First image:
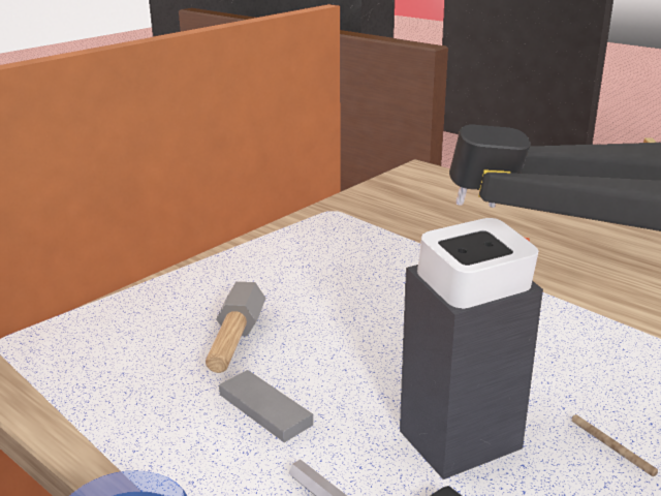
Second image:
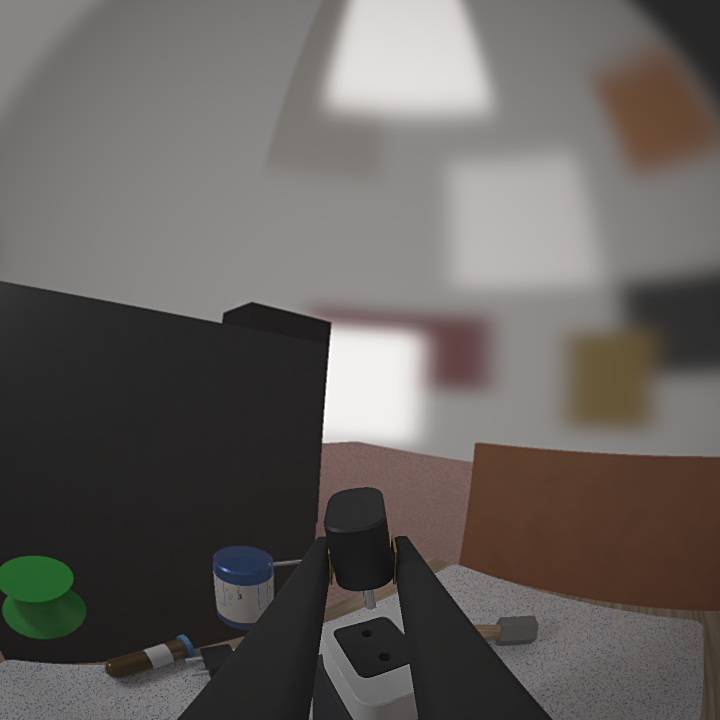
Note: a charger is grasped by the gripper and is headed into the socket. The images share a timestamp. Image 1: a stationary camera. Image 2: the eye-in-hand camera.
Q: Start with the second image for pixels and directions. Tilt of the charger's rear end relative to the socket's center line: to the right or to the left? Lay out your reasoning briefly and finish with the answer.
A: Tip at (370, 593)
30 mm back along its center line: (360, 538)
If it were straight, that would be at (368, 535)
The difference has a component of 8.2 px to the left
At about 2.52 px/mm, that's 8.2 / 2.52 = 3.3 mm
Its rear end leans asin(3.3 / 30) = 6° that way, so its tip points to the right
Answer: left

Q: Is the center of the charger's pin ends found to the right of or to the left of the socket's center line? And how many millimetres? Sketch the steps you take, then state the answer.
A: Tip at (370, 593), socket at (375, 644)
Gap along the axis ≈ 29.5 mm
Pushed straight in, it lands at (371, 638)
Its miss has a component of 3.8 px to the left
Scale that way ≈ 2.18 px/mm
Offset = 3.8 / 2.18 = 1.7 mm
Answer: 1.7 mm left

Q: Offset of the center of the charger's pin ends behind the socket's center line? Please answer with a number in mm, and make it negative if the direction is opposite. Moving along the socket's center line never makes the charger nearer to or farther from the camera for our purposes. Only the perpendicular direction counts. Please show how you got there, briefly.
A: The second image: tip at (370, 593), socket at (375, 644)
The first image: tip at (475, 204), socket at (475, 247)
Let g be the gap along the axis, d the offset away from the second image's camera, and s the offset to the right in the second image
s ≈ -1.8 mm
In the second image it looks 24.0 mm out along the axis: 0.7 g + 0.71 d + 0.01 s = 24.0
In the first image it looks 23.8 mm out along the axis: 0.86 g - 0.14 d + 0.49 s = 23.8
Solving: g = 29.5 mm, d = 4.8 mm
Answer: 4.8

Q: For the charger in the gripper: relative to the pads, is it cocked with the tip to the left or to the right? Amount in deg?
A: 8° right

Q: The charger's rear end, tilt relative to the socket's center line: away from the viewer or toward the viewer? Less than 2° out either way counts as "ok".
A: toward

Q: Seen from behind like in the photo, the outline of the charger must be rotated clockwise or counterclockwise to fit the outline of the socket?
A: counterclockwise

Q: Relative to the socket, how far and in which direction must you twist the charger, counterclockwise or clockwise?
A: Twist it 23° counterclockwise.
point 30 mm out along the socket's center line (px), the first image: (482, 202)
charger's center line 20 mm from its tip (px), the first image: (484, 175)
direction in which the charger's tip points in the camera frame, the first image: [-0.12, 0.78, 0.61]
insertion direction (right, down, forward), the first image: [-0.04, 0.85, 0.53]
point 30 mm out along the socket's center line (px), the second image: (374, 597)
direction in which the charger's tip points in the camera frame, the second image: [0.14, 0.99, 0.01]
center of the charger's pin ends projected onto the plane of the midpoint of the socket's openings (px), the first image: (468, 248)

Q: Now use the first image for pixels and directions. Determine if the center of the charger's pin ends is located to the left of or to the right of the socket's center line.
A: left

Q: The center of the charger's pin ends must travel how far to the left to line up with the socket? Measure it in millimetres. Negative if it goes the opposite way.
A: -3.8
